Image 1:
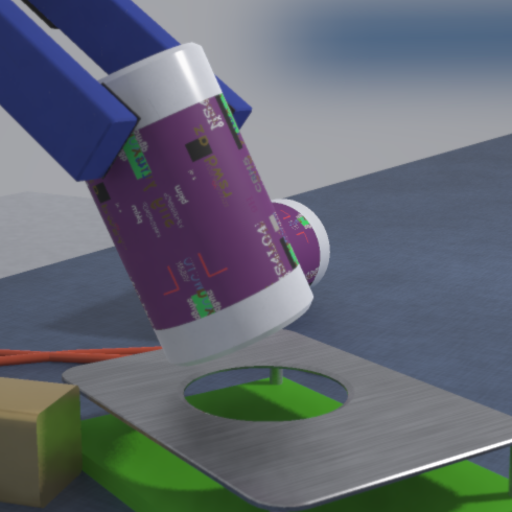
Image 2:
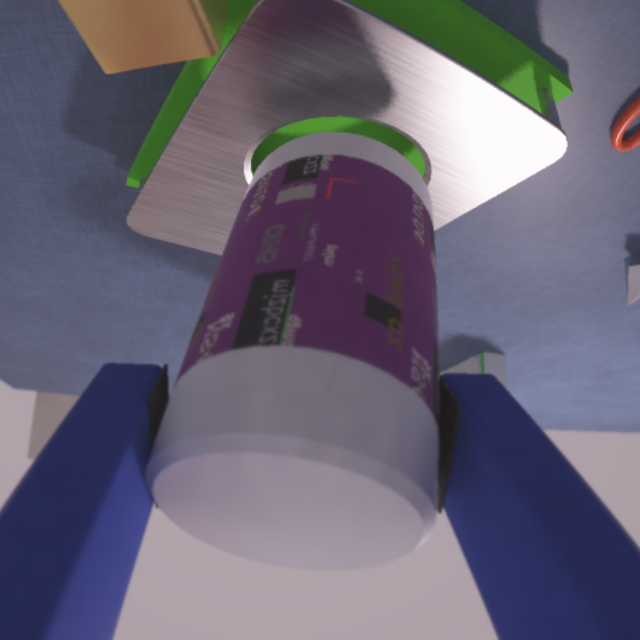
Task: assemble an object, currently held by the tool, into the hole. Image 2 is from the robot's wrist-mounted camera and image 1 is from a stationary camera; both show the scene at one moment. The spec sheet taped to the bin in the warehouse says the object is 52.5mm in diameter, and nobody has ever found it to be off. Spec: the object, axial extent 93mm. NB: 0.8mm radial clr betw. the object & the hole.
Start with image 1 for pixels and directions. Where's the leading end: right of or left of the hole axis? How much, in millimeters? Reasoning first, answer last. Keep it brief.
Leading end at (242, 332), hole at (265, 389)
Gap along the axis ≈ 18.2 mm
Pushed straight in, it lands at (243, 385)
Its miss has a component of 22.2 px left
Scale that way ≈ 3.02 px/mm
Offset = 22.2 / 3.02 = 7.4 mm
So: Left, 7.4 mm

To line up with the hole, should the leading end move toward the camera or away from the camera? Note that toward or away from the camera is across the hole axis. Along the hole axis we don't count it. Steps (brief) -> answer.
Image 1: leading end at (242, 332), hole at (265, 389)
Image 2: leading end at (339, 211), hole at (337, 174)
Let g be the gap along the axis, d the offset away from image 1's camera, and s the offset to the right in image 1
s ≈ -7.3 mm
In image 1 it looks 18.4 mm out along the axis: 0.94 g + 0.34 d = 18.4
In image 2 it looks 0.7 mm across the axis (right is positive): 0.92 d + 0.39 s = 0.7
Solving: g = 18.2 mm, d = 3.9 mm
So: Toward

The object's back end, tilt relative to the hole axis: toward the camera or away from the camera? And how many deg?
Away, 5°

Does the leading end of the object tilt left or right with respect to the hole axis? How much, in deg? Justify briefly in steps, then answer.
Leading end at (242, 332)
50 mm back along its center line: (179, 195)
If it were straight, that would be at (241, 183)
The difference has a component of 62.2 px left
At about 3.09 px/mm, that's 62.2 / 3.09 = 20.1 mm
Its back end leans asin(20.1 / 50) = 24° that way, so its leading end points right
So: Right, 24°
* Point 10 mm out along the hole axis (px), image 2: (337, 201)
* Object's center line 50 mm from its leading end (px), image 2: (318, 342)
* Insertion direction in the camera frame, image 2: [0.07, -0.95, 0.29]
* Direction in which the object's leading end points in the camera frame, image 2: [0.18, -0.75, 0.64]
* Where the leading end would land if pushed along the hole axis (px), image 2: (340, 159)

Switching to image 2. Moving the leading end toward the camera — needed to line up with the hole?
No

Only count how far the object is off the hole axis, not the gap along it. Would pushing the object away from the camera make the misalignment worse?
No
